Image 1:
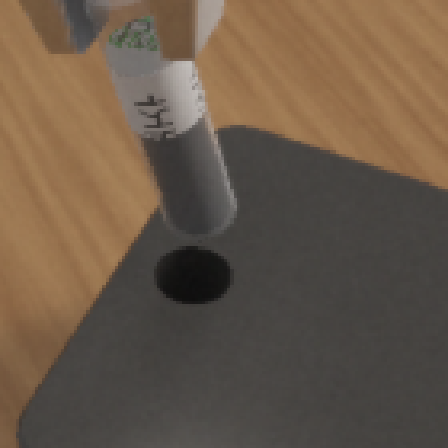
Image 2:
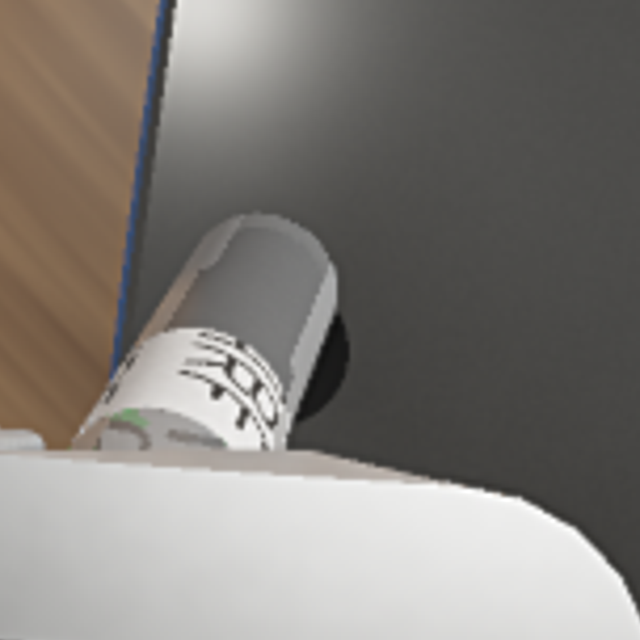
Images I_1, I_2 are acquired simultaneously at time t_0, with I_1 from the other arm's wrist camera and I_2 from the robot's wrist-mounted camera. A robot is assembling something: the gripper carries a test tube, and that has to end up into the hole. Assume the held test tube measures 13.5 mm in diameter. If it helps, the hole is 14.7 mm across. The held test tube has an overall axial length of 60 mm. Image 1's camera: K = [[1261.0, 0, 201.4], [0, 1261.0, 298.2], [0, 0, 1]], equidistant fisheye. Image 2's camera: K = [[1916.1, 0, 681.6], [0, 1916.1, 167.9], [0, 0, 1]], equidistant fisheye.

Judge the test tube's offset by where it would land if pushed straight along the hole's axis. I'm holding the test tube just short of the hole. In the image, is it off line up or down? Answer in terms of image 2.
up
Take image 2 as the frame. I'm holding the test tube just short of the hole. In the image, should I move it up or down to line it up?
down
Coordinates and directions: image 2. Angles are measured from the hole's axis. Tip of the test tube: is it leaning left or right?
Right.
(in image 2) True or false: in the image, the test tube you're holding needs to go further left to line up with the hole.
False
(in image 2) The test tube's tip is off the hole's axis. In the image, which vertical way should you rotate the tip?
Down
